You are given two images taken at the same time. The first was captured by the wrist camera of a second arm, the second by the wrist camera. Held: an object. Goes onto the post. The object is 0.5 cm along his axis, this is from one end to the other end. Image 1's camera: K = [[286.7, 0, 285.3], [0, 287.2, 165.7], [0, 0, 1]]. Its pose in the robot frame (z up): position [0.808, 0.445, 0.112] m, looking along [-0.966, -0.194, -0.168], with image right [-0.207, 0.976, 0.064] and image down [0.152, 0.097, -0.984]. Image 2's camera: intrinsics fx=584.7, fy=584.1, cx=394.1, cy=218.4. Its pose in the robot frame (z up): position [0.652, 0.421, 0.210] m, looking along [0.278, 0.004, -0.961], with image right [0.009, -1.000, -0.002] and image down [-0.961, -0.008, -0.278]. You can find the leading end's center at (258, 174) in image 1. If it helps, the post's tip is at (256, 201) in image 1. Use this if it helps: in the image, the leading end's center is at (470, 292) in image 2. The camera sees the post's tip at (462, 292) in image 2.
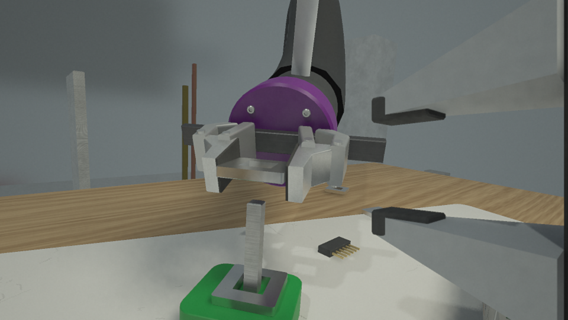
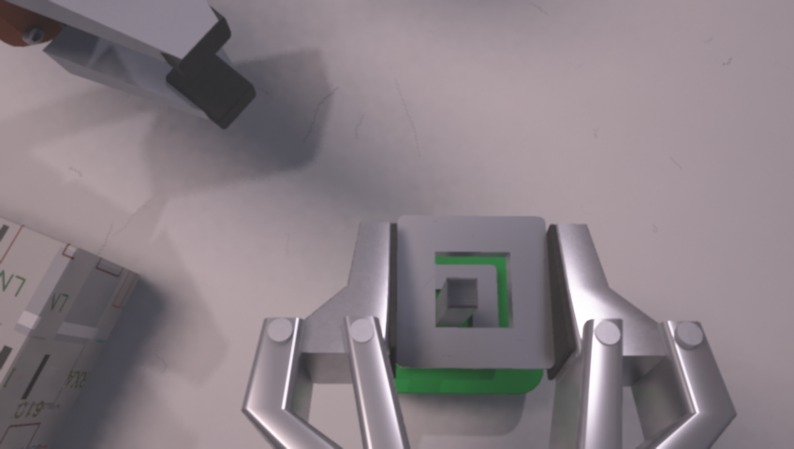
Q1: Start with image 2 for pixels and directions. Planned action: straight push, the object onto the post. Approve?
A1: Yes. It's lined up and straight, so guide it straight on.

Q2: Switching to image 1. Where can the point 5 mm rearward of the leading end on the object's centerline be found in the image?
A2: (259, 164)

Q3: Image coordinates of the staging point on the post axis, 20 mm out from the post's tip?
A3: (258, 162)

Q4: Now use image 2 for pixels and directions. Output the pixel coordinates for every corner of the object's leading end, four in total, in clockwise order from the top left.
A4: (397, 221), (539, 222), (549, 369), (396, 368)

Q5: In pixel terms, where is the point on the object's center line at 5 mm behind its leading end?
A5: (473, 289)

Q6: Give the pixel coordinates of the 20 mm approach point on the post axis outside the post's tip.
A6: (473, 277)

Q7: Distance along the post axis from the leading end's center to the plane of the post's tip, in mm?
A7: 13.7 mm

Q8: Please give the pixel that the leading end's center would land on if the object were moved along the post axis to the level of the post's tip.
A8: (463, 301)

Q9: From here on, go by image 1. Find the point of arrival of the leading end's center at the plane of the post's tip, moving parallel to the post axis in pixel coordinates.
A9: (257, 200)
